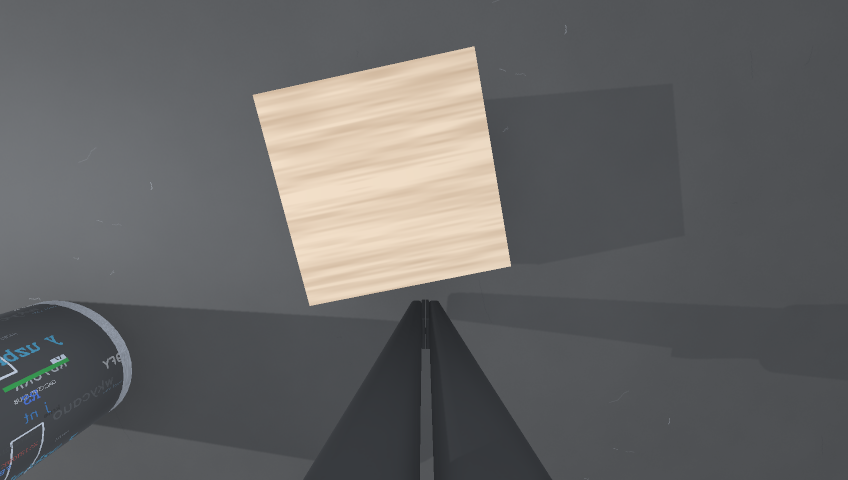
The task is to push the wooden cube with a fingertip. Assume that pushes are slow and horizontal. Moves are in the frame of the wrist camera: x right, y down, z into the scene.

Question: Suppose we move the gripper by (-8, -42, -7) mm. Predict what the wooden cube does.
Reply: It slides along with almost no turn.
